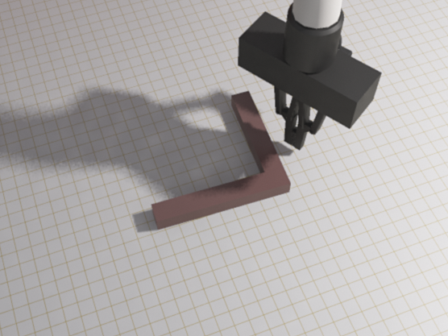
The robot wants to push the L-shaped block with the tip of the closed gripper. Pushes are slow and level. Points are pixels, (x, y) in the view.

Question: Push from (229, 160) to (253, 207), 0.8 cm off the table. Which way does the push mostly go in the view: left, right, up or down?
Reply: down

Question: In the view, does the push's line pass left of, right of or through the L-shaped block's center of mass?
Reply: Through it

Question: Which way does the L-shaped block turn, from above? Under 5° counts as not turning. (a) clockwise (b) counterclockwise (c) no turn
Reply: c
